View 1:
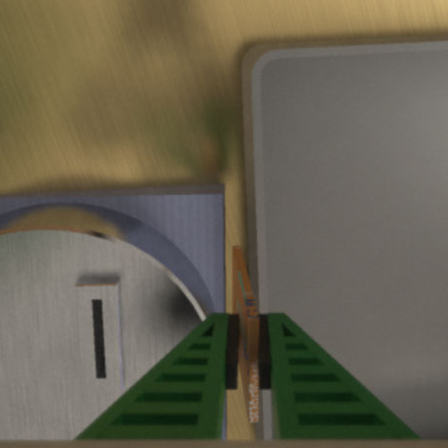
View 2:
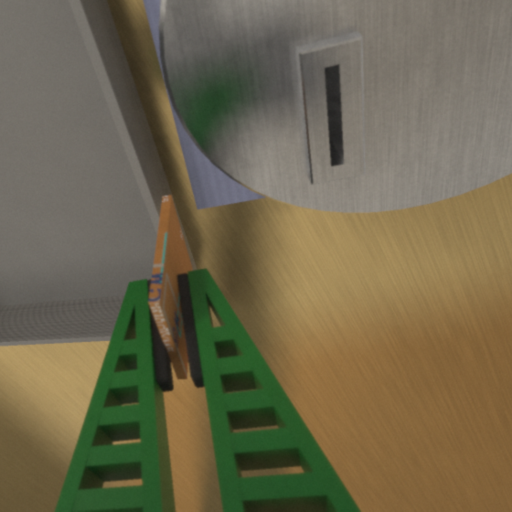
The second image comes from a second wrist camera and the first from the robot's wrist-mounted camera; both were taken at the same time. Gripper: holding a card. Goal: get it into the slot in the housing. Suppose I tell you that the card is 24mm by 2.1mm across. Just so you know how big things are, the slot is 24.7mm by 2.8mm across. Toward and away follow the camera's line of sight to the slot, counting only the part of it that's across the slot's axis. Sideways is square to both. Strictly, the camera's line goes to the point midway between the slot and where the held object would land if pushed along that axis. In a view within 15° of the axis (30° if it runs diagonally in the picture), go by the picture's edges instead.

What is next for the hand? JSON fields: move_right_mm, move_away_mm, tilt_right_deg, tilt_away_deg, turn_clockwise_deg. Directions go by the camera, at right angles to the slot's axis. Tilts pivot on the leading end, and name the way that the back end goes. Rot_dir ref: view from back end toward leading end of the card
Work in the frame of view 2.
{"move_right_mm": 39.5, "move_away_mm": -16.3, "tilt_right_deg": 5, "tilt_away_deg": 0, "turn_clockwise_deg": 0}
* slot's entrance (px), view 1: (99, 339)
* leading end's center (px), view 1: (236, 287)
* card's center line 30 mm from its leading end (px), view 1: (252, 365)
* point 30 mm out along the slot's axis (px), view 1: (68, 426)
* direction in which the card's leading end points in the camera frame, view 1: [-0.13, -0.18, 0.97]
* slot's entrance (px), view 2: (334, 118)
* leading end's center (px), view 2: (178, 233)
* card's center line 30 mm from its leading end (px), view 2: (169, 335)
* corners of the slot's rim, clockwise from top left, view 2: (324, 67), (339, 64), (344, 164), (330, 166)
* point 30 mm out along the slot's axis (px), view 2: (387, 204)
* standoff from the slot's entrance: 6.7 mm
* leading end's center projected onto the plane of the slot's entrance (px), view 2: (177, 215)
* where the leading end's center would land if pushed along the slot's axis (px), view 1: (235, 273)
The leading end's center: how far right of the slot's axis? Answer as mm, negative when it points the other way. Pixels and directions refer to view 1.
34.2
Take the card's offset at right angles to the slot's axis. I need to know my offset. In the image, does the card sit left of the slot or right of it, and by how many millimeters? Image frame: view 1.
Right of it, 34.2 mm
